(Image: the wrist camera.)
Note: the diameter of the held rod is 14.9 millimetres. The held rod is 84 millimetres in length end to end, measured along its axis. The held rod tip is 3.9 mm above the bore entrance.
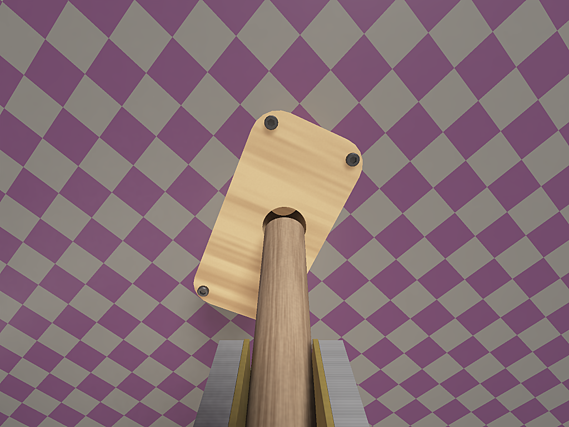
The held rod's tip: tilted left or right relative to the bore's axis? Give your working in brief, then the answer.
Tip at [284, 228]
50 mm back along its center line: [281, 372]
If it were straight, that would be at [287, 324]
The difference has a component of 7.7 px left
At about 4.49 px/mm, that's 7.7 / 4.49 = 1.7 mm
Its rear end leans asin(1.7 / 50) = 2° that way, so its tip points right
Answer: Right
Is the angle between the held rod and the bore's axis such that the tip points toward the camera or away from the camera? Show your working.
If it were straight, the held rod would be seen about 23° from end-on
It's seen about 43° from end-on
Its rear end leans 43 - 23 = 20° away from the camera, so its tip points toward the camera
Answer: Toward
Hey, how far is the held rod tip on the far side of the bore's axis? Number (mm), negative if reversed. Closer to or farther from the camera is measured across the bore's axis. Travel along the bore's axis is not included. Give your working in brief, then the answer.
Tip at [284, 228], bore at [284, 227]
Gap along the axis ≈ 3.9 mm
Pushed straight in, it lands at [284, 224]
Its miss has a component of 2.7 px toward the camera
Scale that way ≈ 2.35 px/mm
Offset = 2.7 / 2.35 = 1.1 mm
Answer: -1.1
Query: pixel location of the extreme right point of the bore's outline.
[306, 226]
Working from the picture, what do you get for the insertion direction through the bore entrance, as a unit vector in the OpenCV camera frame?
[0.00, -0.34, 0.94]
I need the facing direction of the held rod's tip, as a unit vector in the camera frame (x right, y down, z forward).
[0.02, -0.63, 0.78]
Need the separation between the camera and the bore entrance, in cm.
10.9 cm
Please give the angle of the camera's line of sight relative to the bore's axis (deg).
23
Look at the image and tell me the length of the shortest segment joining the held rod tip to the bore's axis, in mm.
1.1
